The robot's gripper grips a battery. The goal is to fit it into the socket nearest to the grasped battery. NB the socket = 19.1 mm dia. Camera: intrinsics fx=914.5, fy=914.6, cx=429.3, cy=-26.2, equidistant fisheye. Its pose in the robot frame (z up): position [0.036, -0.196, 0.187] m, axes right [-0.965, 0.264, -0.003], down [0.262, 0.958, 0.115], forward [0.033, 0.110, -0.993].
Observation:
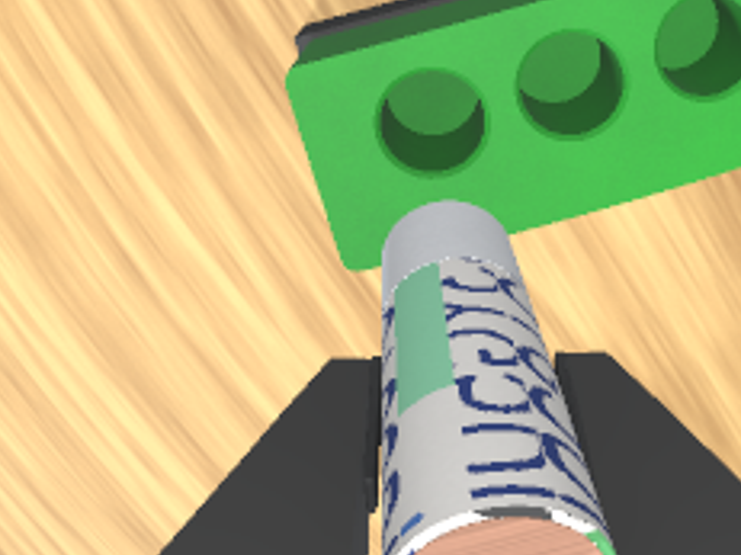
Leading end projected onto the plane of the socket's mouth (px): (443, 167)
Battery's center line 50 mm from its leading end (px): (483, 481)
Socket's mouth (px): (432, 123)
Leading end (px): (447, 260)
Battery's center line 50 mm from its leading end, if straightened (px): (455, 483)
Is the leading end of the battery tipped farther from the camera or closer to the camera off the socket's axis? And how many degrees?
0°
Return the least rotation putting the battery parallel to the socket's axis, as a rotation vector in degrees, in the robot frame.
[1, 3, 0]
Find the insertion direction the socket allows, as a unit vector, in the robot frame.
[0.00, 0.00, -1.00]
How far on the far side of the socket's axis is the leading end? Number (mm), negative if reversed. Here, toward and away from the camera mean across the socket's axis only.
8.3
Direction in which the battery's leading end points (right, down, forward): [-0.05, -0.11, 0.99]
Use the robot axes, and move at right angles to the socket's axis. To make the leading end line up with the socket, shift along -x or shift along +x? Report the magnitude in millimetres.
-x, 0.2 mm
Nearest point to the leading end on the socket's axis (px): (432, 205)
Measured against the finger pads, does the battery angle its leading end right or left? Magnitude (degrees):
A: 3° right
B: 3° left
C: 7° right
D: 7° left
B
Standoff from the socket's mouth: 41.0 mm
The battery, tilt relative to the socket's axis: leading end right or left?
Left
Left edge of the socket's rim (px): (379, 124)
